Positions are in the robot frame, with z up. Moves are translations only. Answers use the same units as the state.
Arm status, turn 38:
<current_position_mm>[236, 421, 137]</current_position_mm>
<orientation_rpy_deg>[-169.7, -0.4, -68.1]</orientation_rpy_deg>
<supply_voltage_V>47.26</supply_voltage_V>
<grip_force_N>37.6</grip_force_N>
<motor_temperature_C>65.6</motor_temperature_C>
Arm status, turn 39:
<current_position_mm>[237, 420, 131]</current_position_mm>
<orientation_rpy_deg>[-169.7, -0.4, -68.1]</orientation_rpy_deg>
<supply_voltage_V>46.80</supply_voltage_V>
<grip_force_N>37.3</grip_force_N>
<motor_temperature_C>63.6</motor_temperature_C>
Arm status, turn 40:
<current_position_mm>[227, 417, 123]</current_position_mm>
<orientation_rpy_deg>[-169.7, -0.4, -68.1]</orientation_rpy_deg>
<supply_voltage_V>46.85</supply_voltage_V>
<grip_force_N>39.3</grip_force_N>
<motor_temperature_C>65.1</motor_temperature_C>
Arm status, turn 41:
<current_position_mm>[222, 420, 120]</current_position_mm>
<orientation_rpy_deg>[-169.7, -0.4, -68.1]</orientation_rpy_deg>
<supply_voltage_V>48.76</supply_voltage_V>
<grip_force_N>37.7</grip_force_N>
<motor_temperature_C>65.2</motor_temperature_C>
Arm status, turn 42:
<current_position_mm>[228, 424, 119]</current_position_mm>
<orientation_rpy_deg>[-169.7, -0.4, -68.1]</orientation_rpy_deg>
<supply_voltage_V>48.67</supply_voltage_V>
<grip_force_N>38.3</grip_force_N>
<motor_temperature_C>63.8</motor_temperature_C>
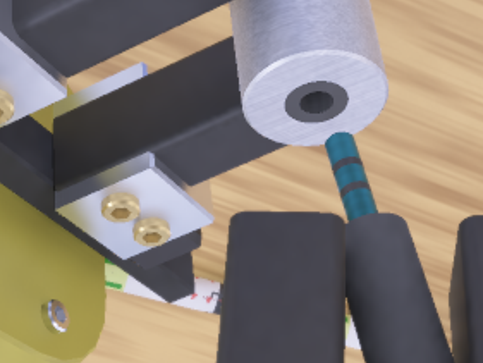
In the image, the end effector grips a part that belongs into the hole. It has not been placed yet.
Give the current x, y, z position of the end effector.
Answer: [228, 424, 119]
